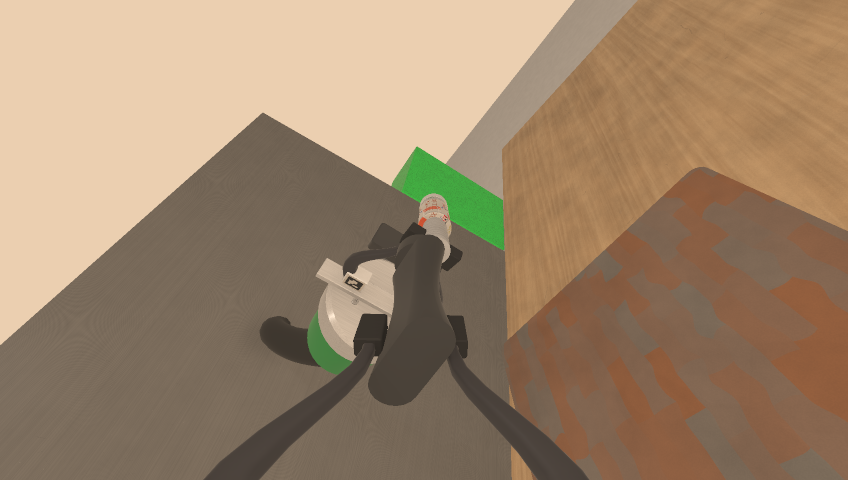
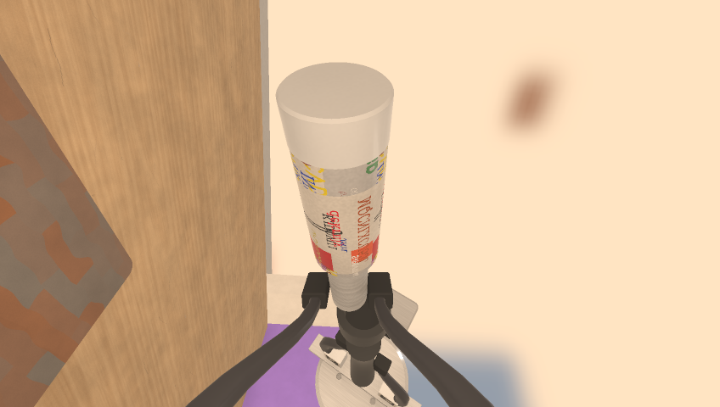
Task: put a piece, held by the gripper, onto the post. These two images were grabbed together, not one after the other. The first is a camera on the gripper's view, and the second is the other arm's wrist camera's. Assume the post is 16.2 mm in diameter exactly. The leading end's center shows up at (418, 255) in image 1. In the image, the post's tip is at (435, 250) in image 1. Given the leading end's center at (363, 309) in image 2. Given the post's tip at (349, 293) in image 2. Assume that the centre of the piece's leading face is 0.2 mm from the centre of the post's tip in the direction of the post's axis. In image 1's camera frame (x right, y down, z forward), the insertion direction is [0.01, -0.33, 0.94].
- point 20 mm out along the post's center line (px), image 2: (350, 309)
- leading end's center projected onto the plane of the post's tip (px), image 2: (363, 309)
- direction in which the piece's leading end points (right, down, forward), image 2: [0.00, -0.65, -0.76]
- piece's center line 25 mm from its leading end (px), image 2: (363, 327)
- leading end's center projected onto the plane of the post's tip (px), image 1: (418, 254)
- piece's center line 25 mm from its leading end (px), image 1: (417, 274)
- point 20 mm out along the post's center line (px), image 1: (436, 265)
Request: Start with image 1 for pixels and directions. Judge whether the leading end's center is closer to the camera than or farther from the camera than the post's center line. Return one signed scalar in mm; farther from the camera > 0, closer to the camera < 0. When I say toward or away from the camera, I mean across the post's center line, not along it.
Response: 3
